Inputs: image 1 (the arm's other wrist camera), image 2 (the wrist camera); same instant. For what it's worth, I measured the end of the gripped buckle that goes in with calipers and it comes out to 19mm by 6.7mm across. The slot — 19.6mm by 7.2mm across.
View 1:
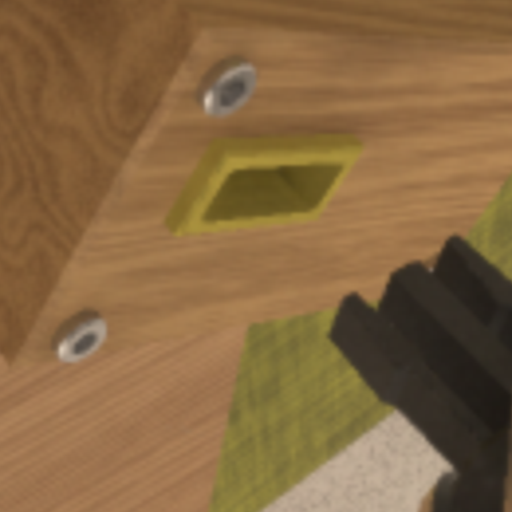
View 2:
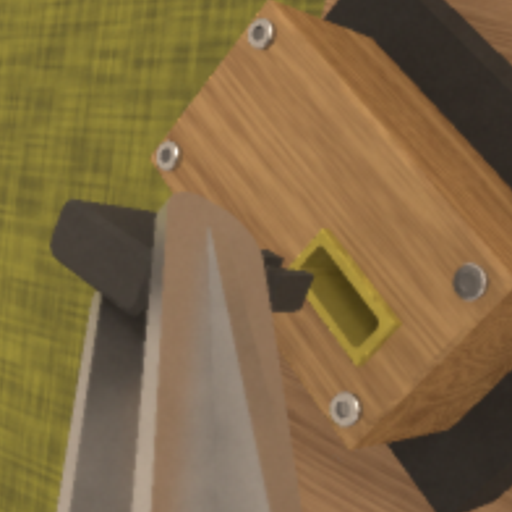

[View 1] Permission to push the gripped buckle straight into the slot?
No. Turn the gripped buckle 22.8° clockwise, as seen from its tail end. Shift the gripped buckle 2.5 mm left and 4.4 mm towards the camera. Then push it straight in.
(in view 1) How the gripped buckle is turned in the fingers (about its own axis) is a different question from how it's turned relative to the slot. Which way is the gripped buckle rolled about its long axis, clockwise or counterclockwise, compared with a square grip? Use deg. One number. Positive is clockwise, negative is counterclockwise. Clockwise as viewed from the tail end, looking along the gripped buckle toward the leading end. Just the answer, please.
-22.8
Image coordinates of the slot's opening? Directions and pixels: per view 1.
x=275, y=191
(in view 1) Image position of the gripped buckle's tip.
x=393, y=284
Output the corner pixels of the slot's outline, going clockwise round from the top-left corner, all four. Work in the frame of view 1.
x=231, y=169, x=347, y=162, x=314, y=211, x=197, y=223
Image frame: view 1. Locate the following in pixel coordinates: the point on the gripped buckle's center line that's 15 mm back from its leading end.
x=491, y=383
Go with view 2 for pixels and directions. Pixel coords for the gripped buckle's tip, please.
x=271, y=272
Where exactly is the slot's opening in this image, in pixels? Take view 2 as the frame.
x=338, y=296
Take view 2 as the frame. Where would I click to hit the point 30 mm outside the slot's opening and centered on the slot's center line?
x=229, y=293
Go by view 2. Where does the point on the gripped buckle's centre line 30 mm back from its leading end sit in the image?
x=142, y=259
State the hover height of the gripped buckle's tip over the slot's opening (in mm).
15.1 mm
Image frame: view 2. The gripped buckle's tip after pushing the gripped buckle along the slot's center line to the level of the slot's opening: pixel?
x=322, y=275
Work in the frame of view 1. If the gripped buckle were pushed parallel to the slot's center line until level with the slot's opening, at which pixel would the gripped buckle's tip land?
x=304, y=189
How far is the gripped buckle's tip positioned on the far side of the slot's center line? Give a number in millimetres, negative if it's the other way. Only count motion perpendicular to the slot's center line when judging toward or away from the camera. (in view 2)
3.5
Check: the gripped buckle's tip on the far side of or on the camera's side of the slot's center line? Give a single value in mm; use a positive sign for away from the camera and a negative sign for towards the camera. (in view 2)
3.5
